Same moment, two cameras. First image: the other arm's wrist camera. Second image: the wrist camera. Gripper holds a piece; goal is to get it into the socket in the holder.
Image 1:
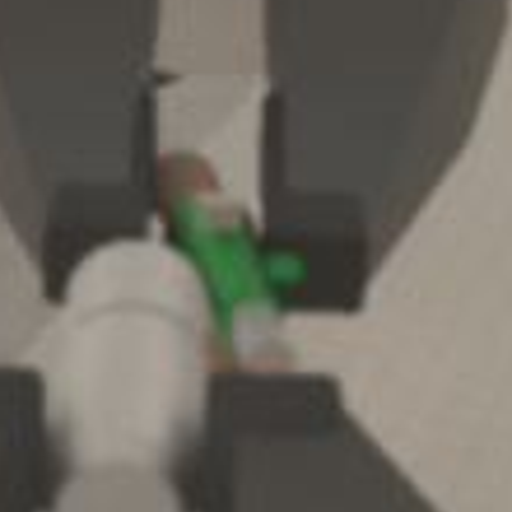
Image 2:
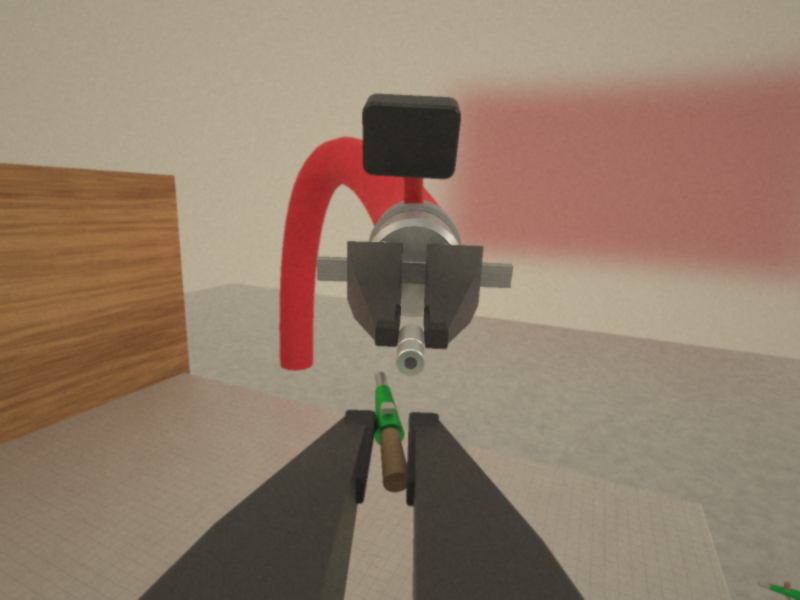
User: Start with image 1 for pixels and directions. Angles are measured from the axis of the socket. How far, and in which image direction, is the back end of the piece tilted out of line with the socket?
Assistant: 10° to the left
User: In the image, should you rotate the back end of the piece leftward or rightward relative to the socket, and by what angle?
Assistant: Rightward, 10°
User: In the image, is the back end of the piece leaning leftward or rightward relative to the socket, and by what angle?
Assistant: Leftward, 10°
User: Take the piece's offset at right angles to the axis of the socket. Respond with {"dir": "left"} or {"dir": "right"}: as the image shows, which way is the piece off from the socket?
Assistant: {"dir": "right"}
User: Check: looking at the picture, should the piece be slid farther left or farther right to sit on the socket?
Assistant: Farther left
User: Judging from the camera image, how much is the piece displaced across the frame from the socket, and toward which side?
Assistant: 9.1 mm toward the right
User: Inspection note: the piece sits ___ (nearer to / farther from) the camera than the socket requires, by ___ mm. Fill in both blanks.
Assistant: Farther from, 4.7 mm
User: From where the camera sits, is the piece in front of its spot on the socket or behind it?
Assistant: behind
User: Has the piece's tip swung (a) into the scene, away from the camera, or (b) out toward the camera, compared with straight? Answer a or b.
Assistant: b
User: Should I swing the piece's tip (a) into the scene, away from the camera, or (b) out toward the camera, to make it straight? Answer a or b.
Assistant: a
